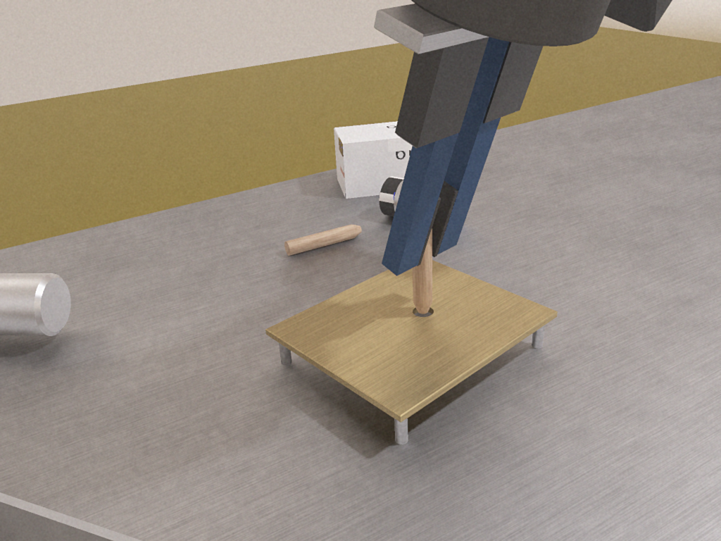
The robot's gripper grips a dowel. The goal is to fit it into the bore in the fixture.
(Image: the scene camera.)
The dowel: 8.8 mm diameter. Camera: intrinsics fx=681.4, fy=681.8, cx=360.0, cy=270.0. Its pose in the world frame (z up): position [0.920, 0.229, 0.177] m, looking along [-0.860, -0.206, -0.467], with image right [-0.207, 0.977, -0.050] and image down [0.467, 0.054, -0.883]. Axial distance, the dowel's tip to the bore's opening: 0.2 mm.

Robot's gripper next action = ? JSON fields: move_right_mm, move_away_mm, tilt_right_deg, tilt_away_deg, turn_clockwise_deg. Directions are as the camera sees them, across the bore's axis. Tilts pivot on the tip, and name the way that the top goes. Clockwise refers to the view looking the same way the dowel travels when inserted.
{"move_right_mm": 0.1, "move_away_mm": 0.1, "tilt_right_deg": 0, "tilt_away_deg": 1, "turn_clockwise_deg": 0}
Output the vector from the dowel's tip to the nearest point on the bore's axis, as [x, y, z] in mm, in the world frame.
[-0.1, 0.1, 0.0]
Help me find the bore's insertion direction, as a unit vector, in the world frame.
[0.00, 0.00, -1.00]
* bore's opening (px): x=423, y=311
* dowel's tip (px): x=422, y=311
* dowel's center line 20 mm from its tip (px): x=422, y=273
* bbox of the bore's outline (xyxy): [412, 305, 433, 317]
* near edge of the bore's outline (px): x=423, y=317
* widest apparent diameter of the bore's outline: 21 px
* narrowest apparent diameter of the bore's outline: 11 px
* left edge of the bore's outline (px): x=412, y=311
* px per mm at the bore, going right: 2.2
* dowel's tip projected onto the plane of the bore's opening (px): x=422, y=311
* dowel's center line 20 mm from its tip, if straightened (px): x=422, y=272
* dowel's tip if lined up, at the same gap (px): x=423, y=311
